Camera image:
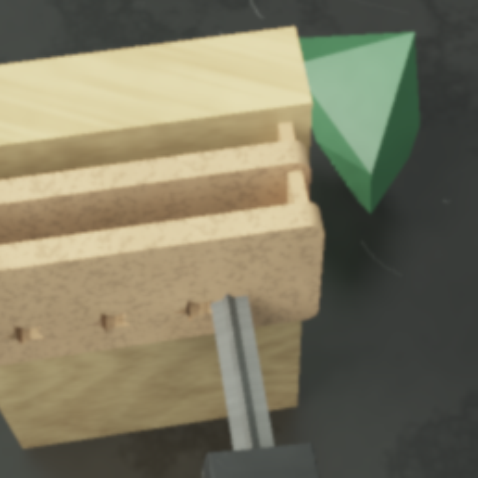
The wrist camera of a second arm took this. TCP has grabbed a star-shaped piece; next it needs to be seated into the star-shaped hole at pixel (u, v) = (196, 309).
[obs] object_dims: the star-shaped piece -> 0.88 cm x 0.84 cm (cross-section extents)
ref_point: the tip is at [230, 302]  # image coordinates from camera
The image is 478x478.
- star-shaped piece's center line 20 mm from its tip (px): [243, 379]
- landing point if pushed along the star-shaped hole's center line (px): [230, 301]
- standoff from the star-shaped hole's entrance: 0.1 mm

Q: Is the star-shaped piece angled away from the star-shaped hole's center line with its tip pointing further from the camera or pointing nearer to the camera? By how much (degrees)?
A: 0°

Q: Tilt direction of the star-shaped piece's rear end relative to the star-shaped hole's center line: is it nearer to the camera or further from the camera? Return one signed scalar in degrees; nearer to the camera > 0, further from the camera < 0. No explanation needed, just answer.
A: 0

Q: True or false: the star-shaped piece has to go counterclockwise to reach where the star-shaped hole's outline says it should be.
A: True.
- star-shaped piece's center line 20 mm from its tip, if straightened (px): [243, 379]
